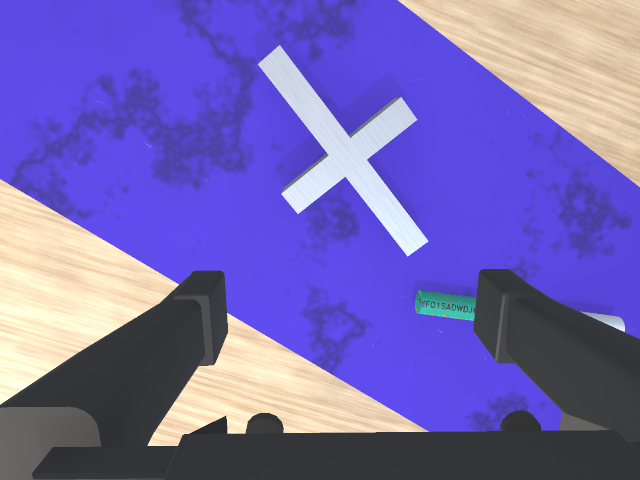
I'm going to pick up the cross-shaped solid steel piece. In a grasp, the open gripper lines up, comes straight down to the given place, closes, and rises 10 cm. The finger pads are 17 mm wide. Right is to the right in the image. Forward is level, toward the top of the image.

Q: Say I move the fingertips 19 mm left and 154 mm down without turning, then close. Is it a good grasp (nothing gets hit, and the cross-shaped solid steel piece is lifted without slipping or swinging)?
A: No

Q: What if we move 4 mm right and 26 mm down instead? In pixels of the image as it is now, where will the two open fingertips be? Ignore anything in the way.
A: (253, 271) and (461, 270)

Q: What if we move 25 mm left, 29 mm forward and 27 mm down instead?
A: (162, 189) and (381, 188)
